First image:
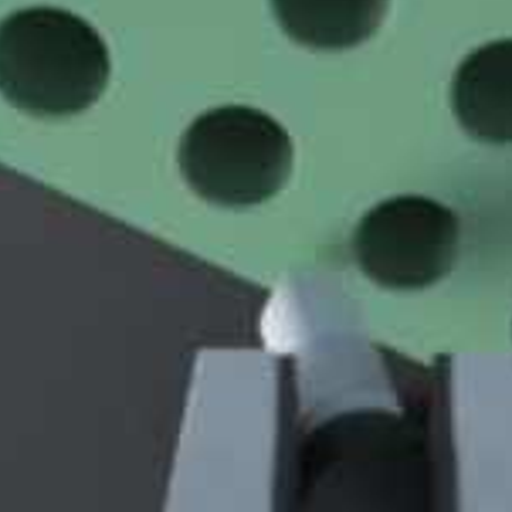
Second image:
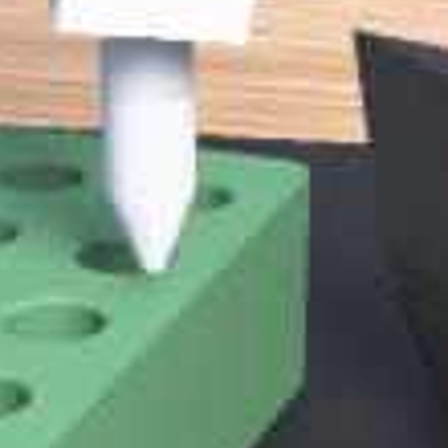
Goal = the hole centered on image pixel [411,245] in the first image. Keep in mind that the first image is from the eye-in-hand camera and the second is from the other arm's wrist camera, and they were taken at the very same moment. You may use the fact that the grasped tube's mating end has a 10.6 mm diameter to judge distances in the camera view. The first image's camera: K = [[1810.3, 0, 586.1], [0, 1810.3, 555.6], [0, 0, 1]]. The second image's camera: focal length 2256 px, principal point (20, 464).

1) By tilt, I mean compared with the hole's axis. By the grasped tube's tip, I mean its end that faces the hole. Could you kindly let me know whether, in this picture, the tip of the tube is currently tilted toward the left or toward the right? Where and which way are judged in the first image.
The tip is tilted toward the left.

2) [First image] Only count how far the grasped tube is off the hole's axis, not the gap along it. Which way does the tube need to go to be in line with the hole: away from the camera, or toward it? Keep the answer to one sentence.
It needs to go toward the camera.

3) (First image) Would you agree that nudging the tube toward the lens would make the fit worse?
No

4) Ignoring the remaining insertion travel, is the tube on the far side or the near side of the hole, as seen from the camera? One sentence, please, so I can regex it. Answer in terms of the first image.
It is on the far side.

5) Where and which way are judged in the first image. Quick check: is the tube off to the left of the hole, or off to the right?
It's off to the left.

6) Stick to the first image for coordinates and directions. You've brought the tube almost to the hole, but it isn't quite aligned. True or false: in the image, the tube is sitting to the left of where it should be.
True

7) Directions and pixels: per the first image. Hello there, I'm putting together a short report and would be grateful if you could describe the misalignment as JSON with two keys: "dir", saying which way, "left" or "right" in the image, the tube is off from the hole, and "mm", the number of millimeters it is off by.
{"dir": "left", "mm": 12.5}
